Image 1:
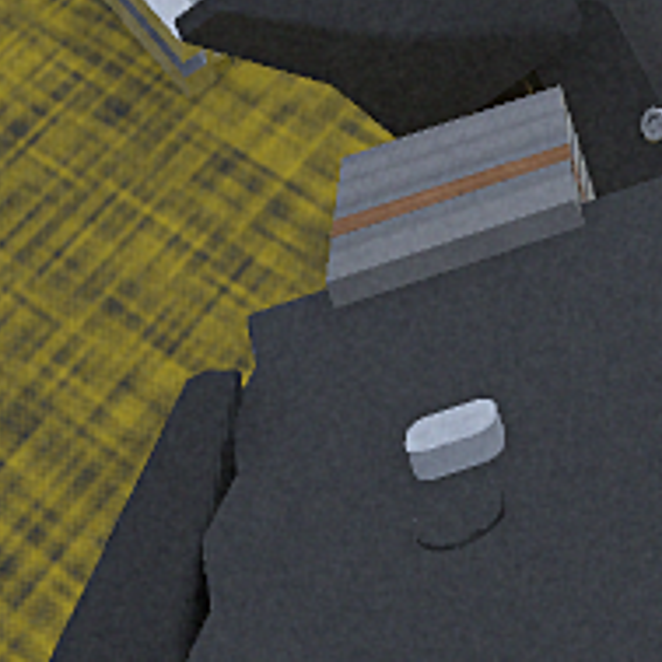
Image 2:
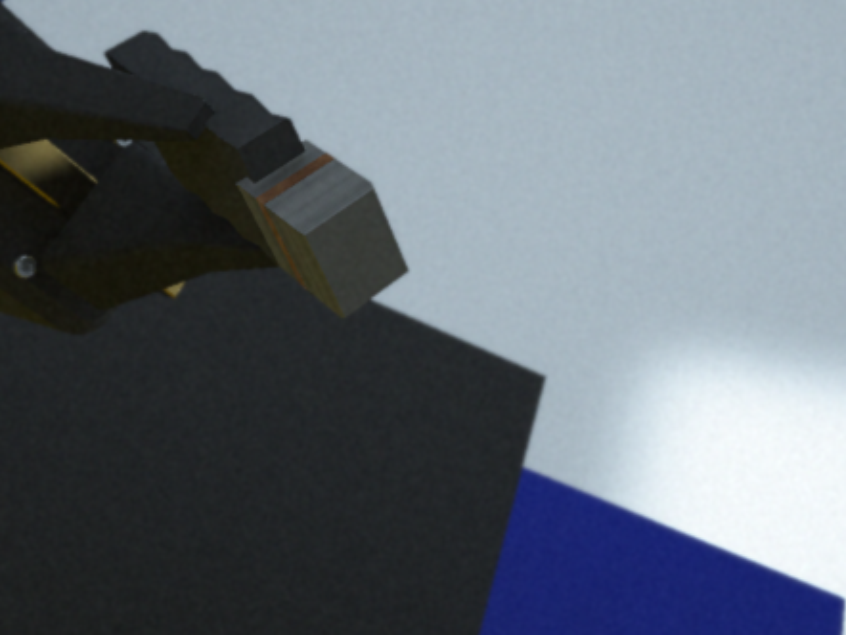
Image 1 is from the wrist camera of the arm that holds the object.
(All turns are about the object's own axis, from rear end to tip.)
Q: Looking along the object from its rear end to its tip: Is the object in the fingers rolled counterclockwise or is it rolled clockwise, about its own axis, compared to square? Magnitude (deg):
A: counterclockwise, 16 deg
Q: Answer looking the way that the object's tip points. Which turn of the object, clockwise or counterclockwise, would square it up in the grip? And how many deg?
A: clockwise, 16 deg
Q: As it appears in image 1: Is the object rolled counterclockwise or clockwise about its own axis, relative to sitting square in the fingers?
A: counterclockwise
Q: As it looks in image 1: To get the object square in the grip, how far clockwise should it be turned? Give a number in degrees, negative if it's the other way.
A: 16
